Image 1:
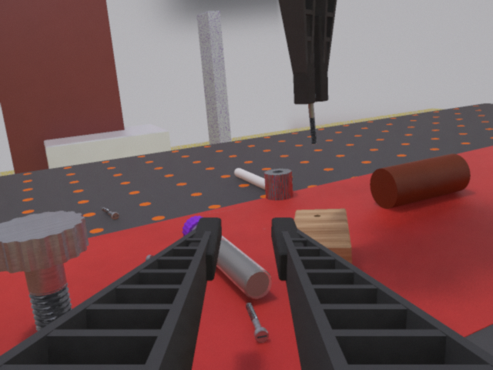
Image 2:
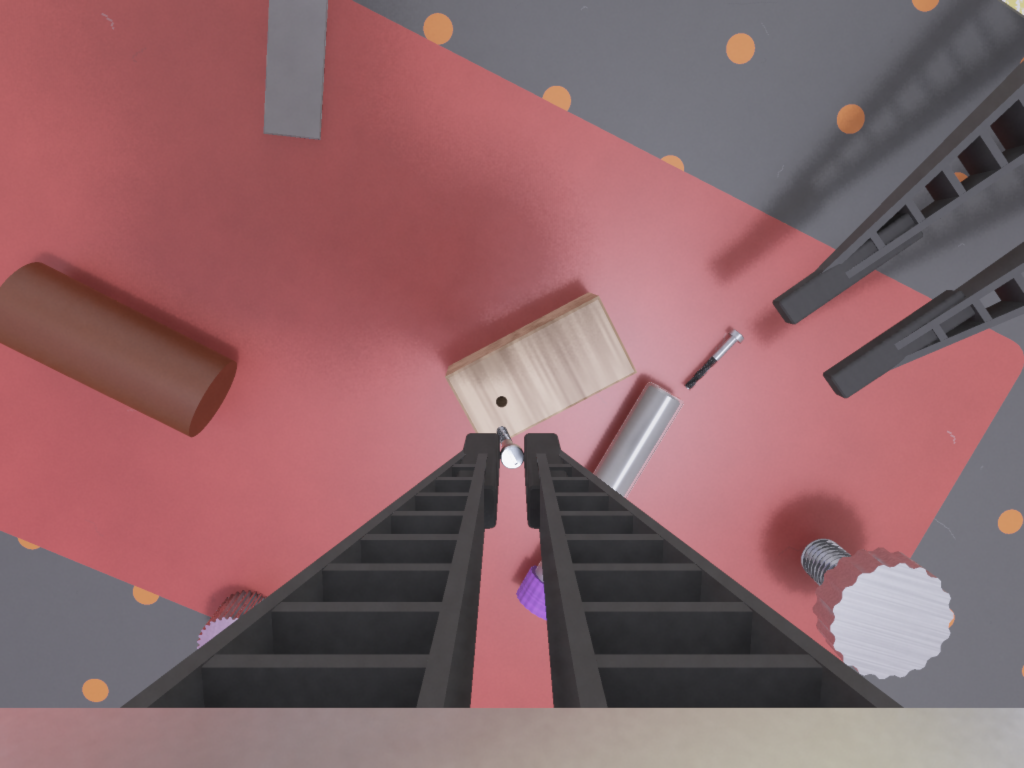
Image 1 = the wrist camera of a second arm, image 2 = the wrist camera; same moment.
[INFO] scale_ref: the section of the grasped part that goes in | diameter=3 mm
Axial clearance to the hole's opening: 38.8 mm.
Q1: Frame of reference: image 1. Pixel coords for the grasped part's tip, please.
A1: (314, 144)
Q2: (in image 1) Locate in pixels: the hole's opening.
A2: (317, 215)
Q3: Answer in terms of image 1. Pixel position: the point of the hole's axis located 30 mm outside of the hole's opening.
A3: (314, 161)
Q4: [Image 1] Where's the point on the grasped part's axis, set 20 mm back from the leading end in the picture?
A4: (310, 105)
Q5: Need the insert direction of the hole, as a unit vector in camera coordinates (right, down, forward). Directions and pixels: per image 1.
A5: [0.08, 0.96, 0.25]
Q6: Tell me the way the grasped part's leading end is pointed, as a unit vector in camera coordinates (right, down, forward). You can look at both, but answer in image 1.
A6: [0.13, 0.94, 0.31]
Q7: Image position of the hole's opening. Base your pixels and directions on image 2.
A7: (501, 401)
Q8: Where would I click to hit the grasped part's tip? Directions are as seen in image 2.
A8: (501, 431)
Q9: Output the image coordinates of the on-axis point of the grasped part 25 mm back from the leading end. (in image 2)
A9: (512, 456)
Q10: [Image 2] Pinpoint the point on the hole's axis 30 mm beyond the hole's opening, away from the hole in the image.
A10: (503, 422)
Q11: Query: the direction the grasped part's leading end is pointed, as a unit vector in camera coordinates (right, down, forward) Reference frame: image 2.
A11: [-0.11, -0.17, 0.98]
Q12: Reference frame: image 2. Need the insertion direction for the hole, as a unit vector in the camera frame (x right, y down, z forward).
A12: [-0.03, -0.17, 0.98]
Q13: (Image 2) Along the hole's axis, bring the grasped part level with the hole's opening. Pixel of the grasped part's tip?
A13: (499, 402)
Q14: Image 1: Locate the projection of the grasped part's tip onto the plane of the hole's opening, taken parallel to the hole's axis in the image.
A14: (317, 215)
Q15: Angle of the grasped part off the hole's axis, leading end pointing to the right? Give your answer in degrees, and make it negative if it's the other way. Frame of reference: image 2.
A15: -5
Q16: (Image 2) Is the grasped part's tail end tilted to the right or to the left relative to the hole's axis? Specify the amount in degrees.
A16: Right, 5°
